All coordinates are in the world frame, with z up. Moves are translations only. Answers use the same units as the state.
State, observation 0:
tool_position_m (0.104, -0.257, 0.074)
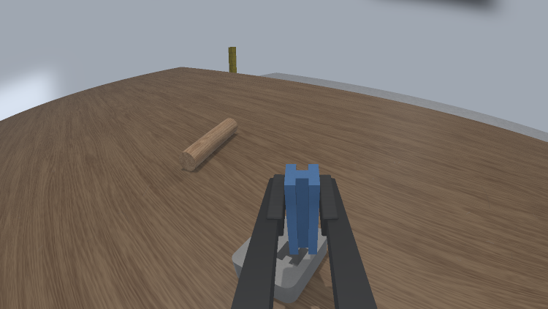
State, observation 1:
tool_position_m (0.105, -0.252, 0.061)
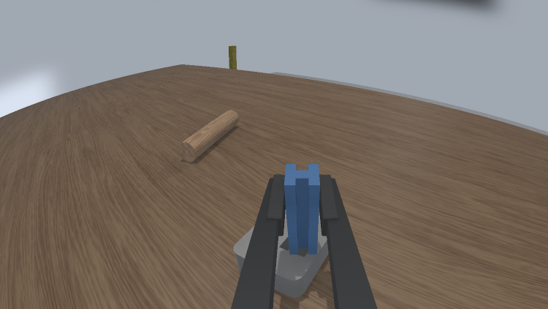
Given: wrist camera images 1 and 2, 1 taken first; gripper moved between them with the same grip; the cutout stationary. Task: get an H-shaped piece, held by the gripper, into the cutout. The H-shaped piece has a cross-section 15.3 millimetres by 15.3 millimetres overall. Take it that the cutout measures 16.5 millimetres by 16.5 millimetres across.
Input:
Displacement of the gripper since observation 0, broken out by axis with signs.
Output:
(0.001, 0.005, -0.013)
